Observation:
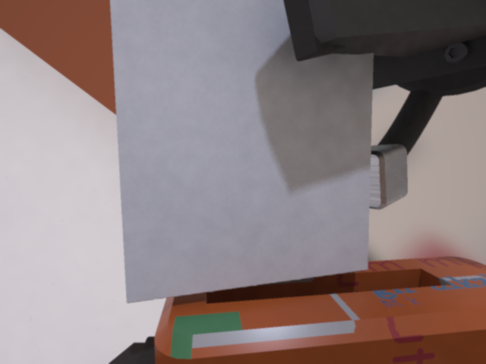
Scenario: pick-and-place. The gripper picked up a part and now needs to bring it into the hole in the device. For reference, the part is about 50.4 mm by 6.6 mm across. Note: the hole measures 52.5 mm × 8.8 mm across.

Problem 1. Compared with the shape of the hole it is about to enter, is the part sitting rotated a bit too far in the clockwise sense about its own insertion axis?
No
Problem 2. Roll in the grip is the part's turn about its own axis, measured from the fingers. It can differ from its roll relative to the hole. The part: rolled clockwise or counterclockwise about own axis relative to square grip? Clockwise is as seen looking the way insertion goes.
clockwise
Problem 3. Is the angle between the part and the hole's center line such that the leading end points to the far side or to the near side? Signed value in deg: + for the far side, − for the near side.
0
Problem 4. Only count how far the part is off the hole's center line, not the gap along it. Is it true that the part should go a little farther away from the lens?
Yes
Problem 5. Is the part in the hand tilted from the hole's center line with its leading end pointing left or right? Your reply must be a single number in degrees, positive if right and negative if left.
0
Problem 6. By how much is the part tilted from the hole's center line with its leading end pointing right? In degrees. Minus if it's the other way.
0
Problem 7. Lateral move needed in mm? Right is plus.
15 mm
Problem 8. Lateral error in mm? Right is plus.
-15 mm
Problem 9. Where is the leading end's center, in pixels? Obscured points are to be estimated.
(256, 278)
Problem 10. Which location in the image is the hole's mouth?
(326, 284)
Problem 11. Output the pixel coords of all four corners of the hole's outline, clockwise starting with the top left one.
(206, 283), (420, 268), (452, 284), (205, 303)
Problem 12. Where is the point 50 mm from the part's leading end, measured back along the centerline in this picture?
(253, 33)
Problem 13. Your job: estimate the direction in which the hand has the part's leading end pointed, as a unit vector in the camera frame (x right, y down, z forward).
[0.01, 1.00, 0.09]
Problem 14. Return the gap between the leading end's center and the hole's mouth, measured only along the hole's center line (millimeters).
2 mm
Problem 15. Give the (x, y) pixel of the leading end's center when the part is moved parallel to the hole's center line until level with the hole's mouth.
(256, 288)
